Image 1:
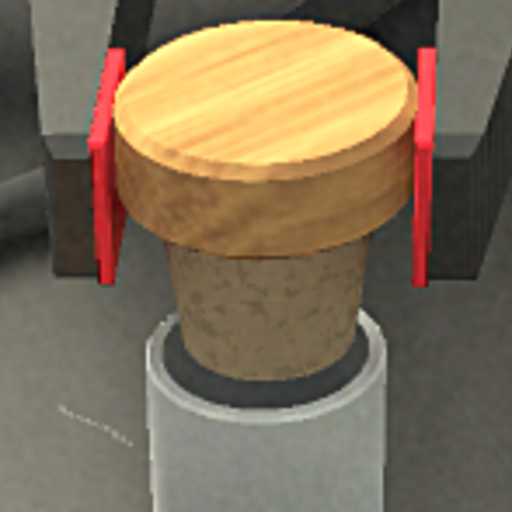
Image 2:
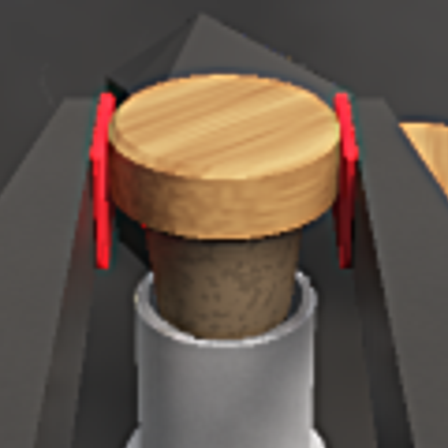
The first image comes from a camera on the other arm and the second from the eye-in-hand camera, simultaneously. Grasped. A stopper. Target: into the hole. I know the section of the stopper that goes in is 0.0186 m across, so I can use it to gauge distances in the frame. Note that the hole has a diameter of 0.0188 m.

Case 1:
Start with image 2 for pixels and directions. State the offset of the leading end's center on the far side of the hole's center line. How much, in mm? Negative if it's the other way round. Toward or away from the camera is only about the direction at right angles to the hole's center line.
-2.6
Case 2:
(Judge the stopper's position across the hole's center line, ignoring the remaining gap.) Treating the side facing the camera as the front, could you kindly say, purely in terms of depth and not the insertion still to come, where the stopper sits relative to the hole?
In front of it
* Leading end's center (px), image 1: (268, 331)
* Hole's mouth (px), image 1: (265, 349)
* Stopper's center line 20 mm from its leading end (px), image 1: (265, 135)
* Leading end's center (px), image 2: (224, 304)
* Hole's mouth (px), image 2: (225, 293)
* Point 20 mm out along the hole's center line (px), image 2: (225, 144)
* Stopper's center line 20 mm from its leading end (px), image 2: (224, 153)
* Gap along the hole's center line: 0.1 mm
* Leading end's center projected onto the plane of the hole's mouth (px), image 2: (224, 305)
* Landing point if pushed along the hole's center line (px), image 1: (268, 332)
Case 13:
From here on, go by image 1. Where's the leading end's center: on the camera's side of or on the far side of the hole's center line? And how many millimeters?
Far side, 2.6 mm
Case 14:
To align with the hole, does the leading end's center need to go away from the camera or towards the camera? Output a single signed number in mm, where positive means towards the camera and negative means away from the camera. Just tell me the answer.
+2.6
